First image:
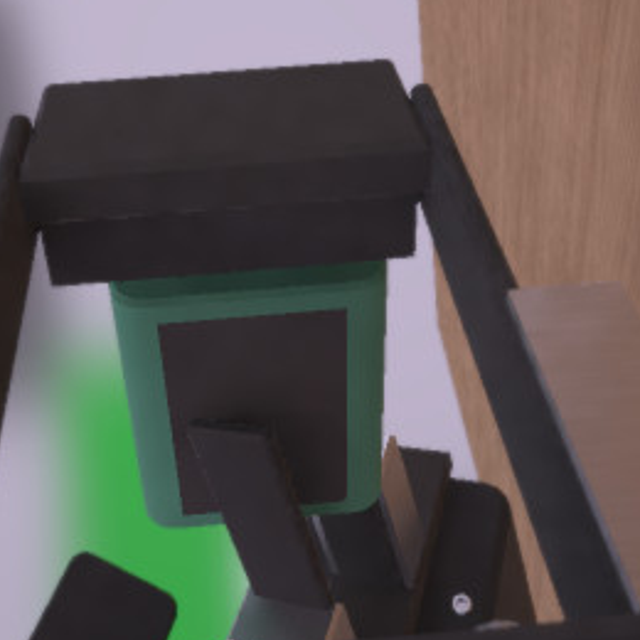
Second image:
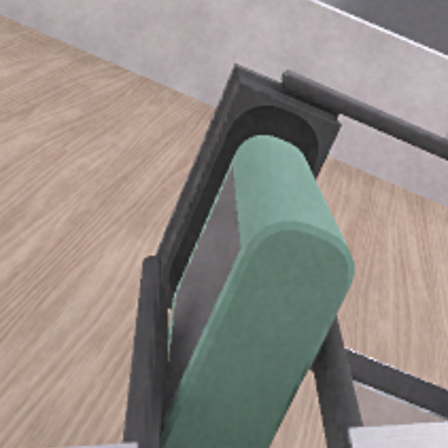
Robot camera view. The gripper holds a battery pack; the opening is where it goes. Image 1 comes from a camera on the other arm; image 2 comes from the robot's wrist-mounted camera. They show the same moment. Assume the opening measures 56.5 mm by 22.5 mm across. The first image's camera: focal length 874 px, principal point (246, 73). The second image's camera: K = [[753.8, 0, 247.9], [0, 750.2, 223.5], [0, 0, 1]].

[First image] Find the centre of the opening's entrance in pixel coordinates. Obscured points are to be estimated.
(230, 224)
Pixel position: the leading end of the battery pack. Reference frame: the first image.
(247, 262)
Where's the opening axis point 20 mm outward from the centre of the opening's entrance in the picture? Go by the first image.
(237, 308)
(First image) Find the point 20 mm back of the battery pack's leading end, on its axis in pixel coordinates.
(253, 341)
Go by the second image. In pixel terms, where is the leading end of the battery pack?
(237, 237)
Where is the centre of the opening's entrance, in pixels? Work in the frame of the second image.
(241, 216)
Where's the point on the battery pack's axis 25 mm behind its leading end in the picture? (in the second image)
(241, 278)
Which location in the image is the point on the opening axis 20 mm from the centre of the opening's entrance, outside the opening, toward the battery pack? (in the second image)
(245, 244)
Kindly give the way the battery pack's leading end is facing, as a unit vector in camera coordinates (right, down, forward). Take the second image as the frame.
[-0.04, -0.32, 0.95]
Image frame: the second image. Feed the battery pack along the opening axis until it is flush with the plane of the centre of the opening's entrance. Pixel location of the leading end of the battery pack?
(236, 225)
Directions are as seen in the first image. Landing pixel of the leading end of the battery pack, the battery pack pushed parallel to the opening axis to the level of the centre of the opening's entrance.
(245, 222)
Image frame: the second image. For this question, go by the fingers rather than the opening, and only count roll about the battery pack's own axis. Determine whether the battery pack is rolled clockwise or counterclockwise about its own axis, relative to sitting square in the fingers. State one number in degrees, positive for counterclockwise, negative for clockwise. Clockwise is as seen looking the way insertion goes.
-26
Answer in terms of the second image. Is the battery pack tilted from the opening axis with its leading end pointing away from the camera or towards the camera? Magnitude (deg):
0°
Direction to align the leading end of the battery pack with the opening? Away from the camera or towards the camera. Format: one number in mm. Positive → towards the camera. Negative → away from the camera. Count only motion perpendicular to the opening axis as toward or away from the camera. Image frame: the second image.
2
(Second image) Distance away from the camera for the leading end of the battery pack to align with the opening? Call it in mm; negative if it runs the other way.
-2
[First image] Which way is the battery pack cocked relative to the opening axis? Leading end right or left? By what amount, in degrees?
0°
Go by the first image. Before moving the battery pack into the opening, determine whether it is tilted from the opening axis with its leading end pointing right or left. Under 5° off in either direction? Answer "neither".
neither
